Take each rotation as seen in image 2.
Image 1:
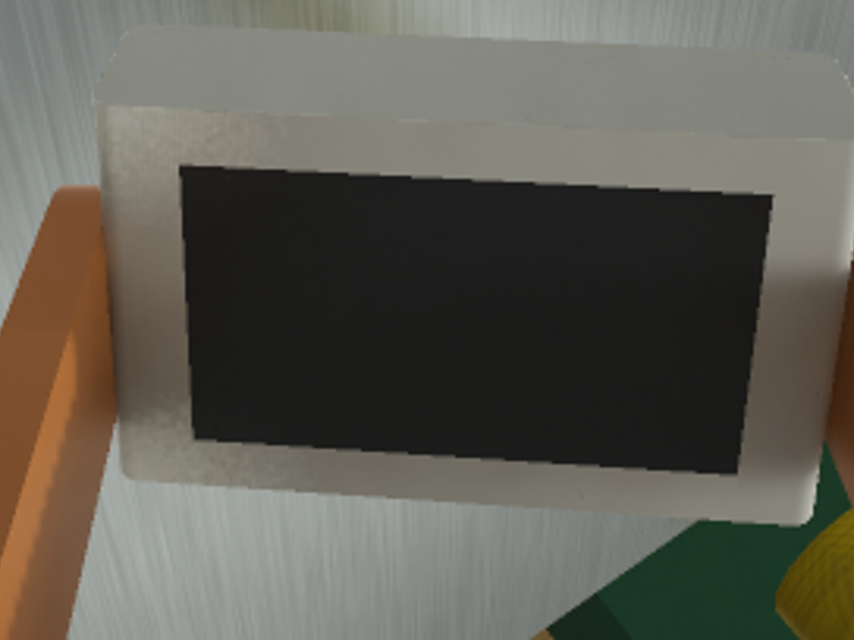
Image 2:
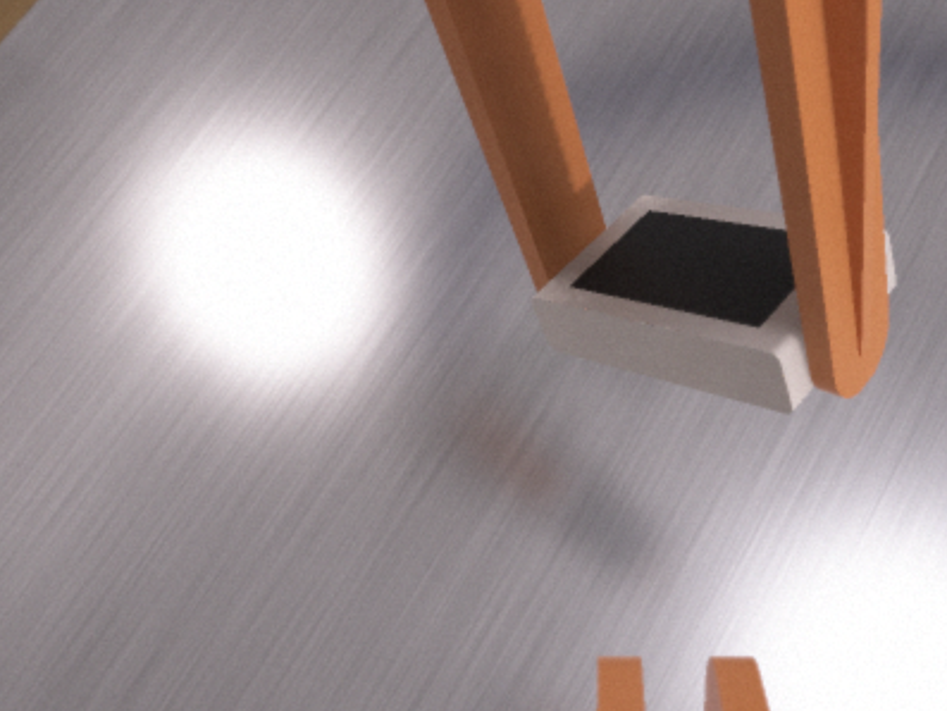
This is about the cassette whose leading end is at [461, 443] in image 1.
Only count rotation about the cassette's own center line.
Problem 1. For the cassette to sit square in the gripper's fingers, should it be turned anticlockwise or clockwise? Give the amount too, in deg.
clockwise, 5°
